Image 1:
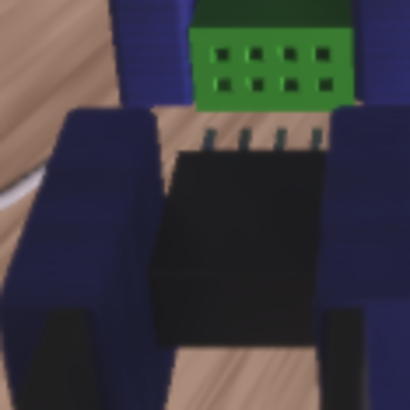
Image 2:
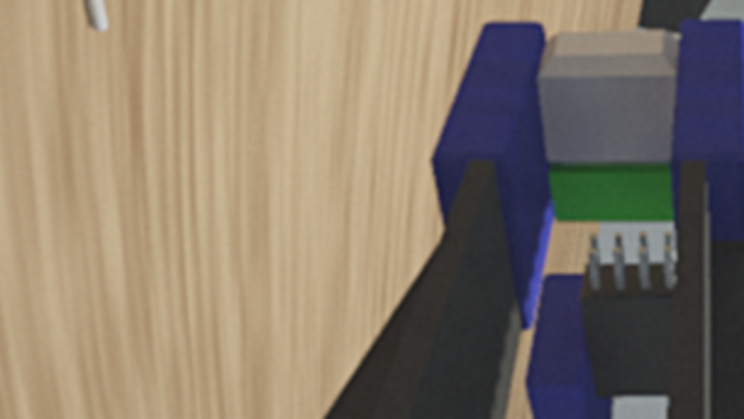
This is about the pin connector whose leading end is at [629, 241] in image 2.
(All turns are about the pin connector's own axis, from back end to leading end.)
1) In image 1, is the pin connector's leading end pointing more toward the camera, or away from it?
Away
